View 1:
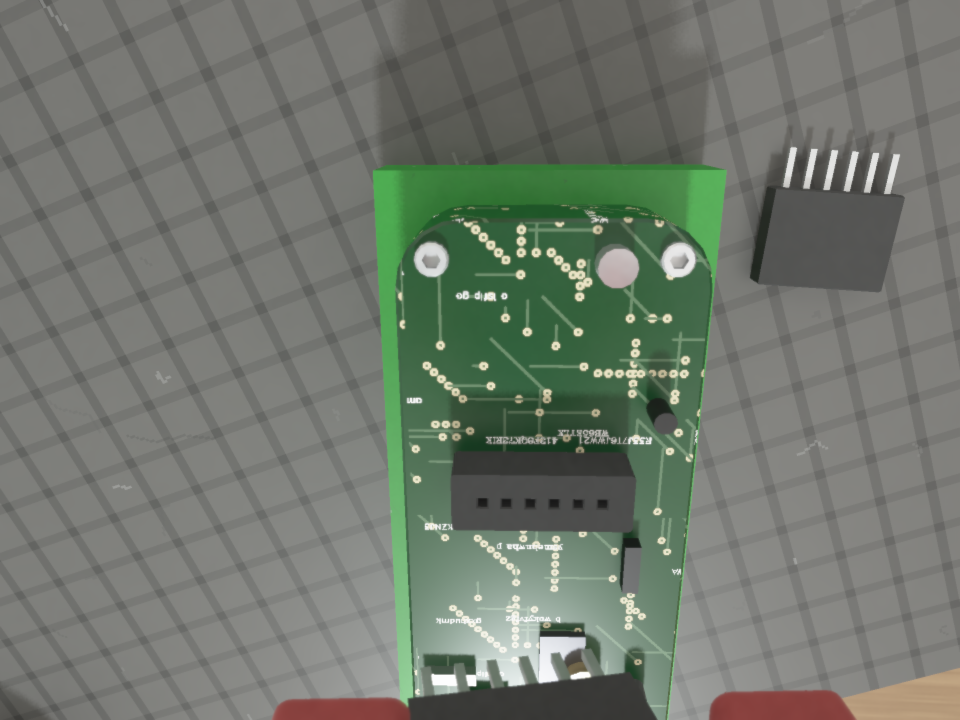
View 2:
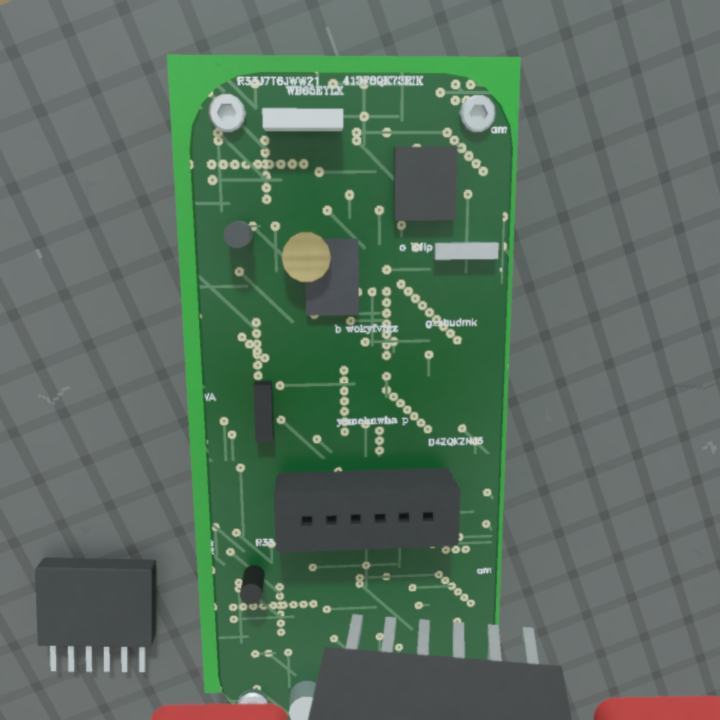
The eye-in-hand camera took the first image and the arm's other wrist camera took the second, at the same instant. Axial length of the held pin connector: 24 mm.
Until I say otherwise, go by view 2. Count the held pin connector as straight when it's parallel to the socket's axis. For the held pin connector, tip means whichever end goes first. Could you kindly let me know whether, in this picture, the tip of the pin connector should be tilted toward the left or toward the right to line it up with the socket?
The tip should be tilted toward the left.
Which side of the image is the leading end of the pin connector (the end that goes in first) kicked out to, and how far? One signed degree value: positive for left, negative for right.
-12°
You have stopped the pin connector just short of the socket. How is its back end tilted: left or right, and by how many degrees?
Left, 12°
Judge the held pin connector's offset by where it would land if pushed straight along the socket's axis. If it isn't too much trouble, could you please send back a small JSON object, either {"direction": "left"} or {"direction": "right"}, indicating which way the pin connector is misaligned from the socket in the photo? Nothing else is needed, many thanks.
{"direction": "right"}
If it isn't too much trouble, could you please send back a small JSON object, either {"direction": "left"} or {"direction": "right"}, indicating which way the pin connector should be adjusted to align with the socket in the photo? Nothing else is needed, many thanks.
{"direction": "left"}
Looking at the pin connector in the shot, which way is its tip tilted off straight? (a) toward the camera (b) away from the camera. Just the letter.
a
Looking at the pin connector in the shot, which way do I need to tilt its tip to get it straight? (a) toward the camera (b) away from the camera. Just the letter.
b
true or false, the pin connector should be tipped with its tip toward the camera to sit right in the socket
false
